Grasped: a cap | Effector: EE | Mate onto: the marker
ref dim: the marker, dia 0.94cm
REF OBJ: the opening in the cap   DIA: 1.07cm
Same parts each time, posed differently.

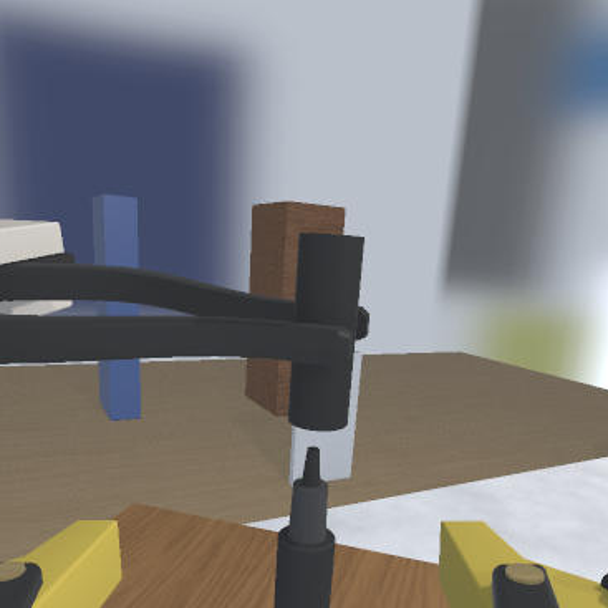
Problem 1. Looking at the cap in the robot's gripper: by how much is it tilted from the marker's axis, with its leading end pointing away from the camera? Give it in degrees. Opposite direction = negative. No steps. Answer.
0
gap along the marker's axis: 6.5 mm

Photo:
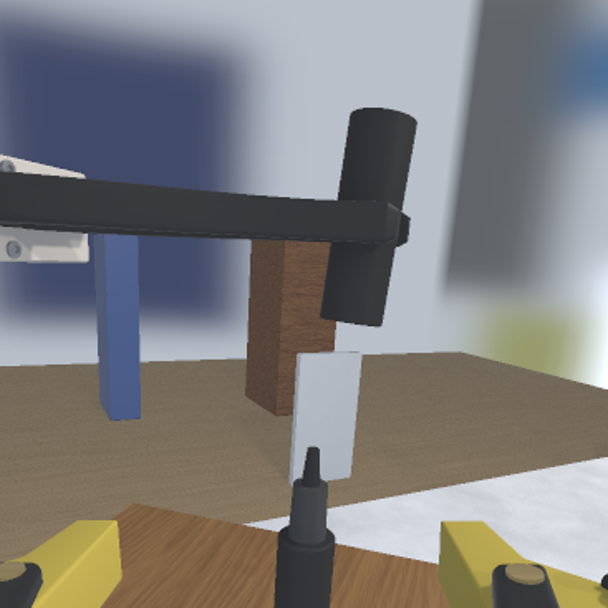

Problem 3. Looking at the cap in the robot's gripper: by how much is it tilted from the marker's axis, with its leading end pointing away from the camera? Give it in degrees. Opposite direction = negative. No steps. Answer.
-4
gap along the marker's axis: 30.2 mm

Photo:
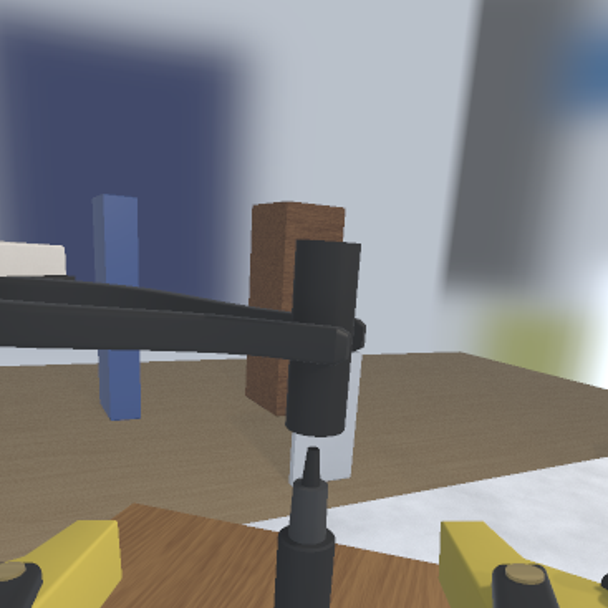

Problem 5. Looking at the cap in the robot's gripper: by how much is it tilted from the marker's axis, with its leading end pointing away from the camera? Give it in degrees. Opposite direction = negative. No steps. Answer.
0
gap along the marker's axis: 5.1 mm
